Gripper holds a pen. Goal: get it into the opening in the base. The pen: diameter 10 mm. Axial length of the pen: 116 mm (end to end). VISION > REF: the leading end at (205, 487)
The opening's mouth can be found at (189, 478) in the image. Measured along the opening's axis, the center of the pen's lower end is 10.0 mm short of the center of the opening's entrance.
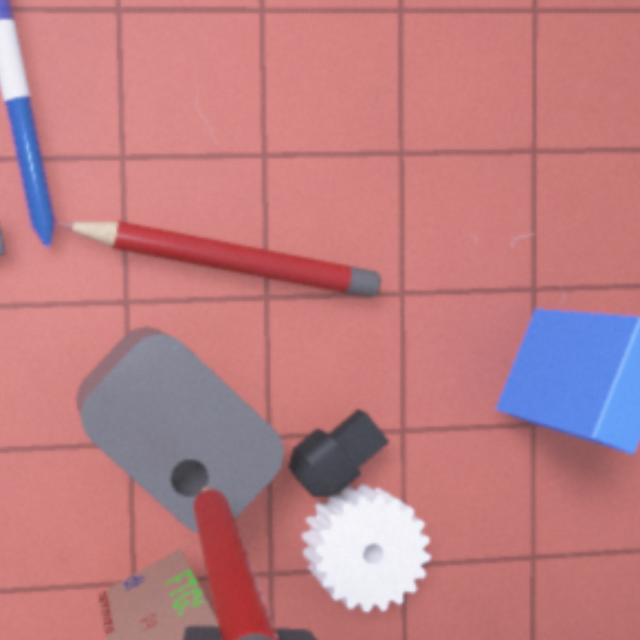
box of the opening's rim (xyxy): [170, 459, 208, 497]
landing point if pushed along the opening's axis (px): (198, 478)
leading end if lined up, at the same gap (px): (196, 486)
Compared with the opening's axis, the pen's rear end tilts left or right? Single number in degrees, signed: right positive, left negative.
-8
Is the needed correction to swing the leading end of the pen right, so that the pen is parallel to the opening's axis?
no
